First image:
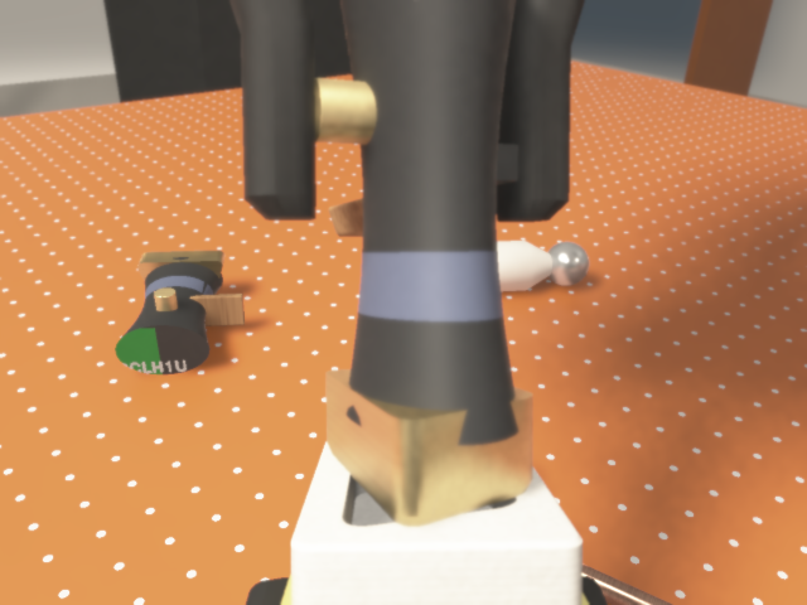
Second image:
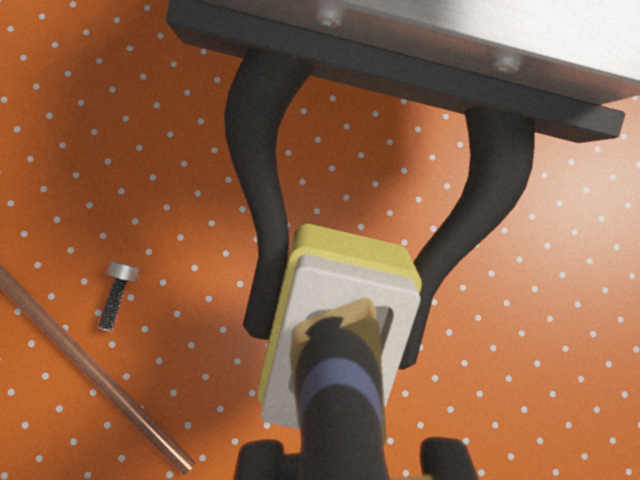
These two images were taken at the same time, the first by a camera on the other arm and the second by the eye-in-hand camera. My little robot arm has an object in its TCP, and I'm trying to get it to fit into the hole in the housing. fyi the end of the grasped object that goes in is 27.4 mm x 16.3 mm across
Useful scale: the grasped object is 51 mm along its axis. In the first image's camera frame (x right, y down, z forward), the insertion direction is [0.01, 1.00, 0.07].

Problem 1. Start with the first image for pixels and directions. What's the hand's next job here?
Twist the object 19° clockwise, as seen from its back end. Then guide it straight in.
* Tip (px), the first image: x=428, y=474
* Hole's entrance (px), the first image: x=427, y=475
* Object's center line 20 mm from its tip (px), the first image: x=427, y=286
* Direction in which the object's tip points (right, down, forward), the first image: [0.01, 1.00, 0.07]
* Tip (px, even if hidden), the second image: x=336, y=361
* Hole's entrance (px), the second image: x=337, y=360
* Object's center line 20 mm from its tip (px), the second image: x=340, y=424
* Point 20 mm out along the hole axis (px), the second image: x=340, y=424
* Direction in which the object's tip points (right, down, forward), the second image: [0.00, -0.31, 0.95]
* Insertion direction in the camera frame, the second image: [0.00, -0.31, 0.95]
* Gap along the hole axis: 0 mm
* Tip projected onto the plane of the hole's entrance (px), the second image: x=336, y=360
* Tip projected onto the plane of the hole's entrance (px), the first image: x=428, y=475
